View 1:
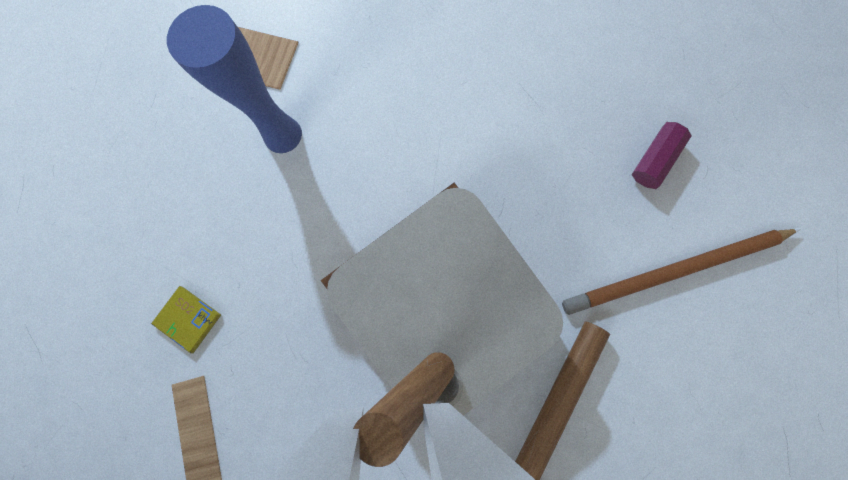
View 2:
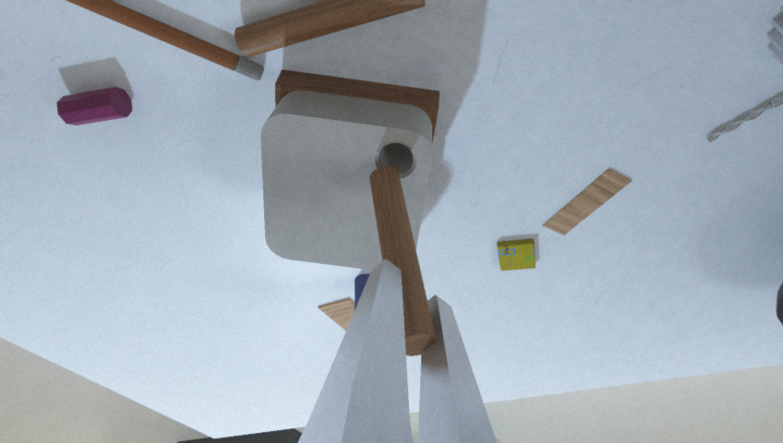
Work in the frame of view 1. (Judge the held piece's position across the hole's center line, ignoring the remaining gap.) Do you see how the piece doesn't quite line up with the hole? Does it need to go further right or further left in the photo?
It needs to go further right.
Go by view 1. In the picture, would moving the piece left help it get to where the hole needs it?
No
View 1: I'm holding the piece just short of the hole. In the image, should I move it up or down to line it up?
down
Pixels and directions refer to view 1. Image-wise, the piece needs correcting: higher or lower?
Lower
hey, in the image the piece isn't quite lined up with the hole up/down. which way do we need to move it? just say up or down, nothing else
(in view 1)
down
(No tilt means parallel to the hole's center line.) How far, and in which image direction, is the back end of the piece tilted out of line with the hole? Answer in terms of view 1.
16° to the left
